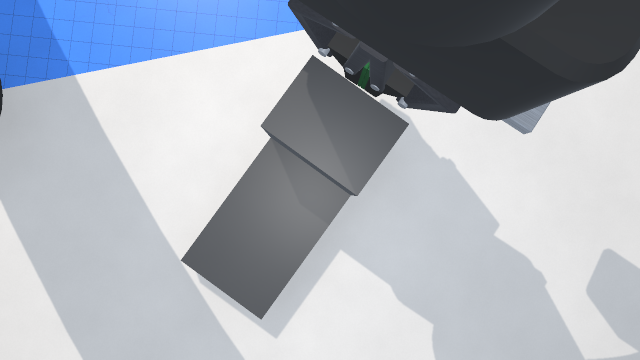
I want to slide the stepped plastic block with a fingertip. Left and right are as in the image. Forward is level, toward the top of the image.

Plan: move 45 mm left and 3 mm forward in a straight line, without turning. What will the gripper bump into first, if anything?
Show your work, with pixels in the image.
Path of the gripper's tip: (371, 70) to (286, 65)
Height above the table: 23 mm to 23 mm
After 9 mm, a finger hits the stepped plastic block at (312, 59).
Answer: The stepped plastic block
